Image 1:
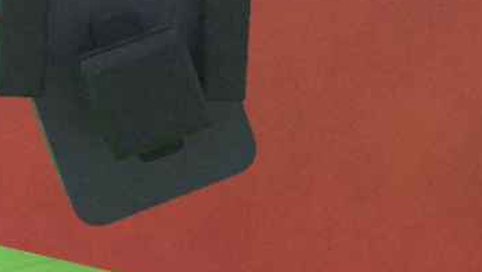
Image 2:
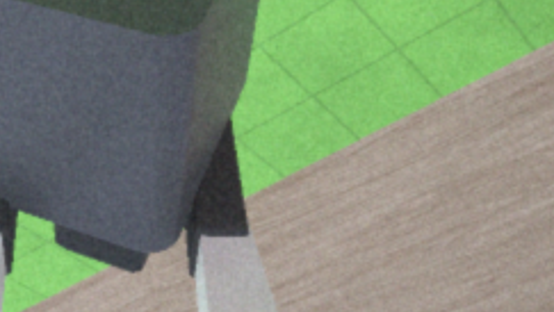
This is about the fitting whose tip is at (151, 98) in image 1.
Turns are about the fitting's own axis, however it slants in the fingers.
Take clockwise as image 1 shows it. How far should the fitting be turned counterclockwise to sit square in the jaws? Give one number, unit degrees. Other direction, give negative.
-22
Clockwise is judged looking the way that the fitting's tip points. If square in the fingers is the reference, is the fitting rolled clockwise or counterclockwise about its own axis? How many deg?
clockwise, 22°
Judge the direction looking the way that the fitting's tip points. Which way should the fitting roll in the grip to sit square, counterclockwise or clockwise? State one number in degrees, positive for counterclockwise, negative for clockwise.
22
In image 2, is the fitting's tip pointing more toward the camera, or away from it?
away
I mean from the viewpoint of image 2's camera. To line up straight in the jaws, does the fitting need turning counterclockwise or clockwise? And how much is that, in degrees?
counterclockwise, 22°
